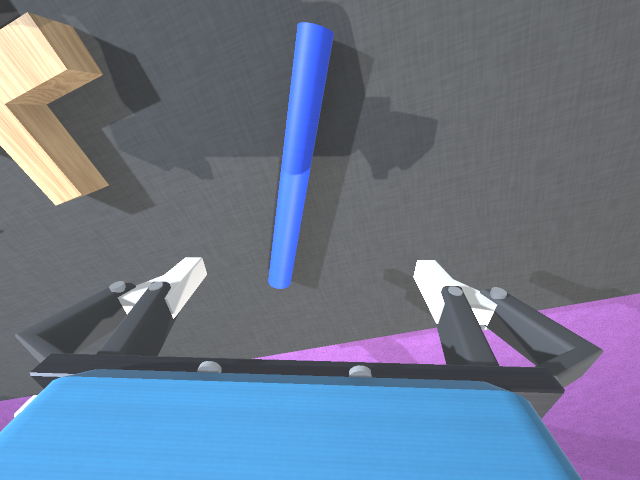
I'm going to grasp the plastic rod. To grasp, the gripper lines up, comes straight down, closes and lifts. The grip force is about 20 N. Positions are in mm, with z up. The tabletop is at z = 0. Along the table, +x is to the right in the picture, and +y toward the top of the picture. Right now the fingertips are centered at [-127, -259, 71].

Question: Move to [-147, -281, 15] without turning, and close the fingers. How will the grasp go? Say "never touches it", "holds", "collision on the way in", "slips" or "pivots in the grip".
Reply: slips

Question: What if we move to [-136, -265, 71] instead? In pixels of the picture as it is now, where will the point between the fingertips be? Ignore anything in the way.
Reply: [288, 278]

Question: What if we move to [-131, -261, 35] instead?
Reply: [306, 236]

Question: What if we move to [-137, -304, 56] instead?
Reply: [295, 312]
